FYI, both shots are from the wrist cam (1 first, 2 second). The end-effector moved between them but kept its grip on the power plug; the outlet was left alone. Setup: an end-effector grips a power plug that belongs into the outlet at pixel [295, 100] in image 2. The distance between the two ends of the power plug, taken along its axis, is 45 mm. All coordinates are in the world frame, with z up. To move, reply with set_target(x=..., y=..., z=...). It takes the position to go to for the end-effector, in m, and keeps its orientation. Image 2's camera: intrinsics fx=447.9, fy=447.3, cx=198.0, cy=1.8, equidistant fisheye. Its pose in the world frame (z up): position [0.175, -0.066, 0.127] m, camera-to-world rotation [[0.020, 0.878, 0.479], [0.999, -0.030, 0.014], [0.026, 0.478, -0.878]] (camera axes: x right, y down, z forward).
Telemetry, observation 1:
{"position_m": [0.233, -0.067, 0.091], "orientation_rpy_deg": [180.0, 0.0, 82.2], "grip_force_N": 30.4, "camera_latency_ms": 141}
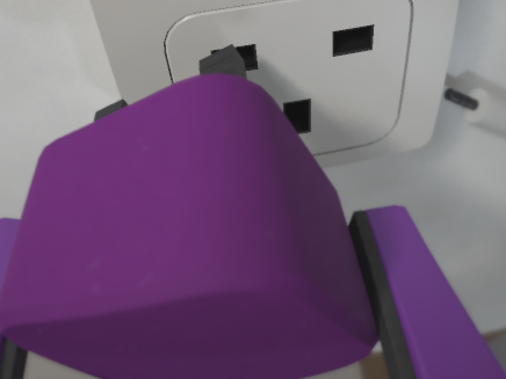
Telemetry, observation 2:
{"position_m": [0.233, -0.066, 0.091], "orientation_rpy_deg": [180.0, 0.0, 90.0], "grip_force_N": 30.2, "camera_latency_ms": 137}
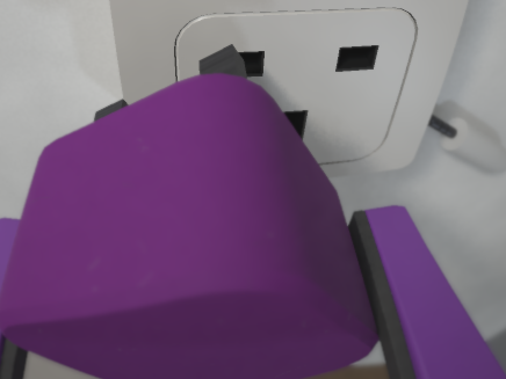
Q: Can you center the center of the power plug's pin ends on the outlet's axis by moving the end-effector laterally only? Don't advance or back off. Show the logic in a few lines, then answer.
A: Now at [0.233, -0.066, 0.091]
Move by [0.000, 0.020, 0.000]
x: 0.233 + 0.000 = 0.233
y: -0.066 + 0.020 = -0.046
z: 0.091 + 0.000 = 0.091
Final answer: set_target(x=0.233, y=-0.046, z=0.091)
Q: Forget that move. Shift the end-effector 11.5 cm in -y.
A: set_target(x=0.233, y=-0.181, z=0.091)
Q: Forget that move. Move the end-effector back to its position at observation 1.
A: set_target(x=0.233, y=-0.067, z=0.091)
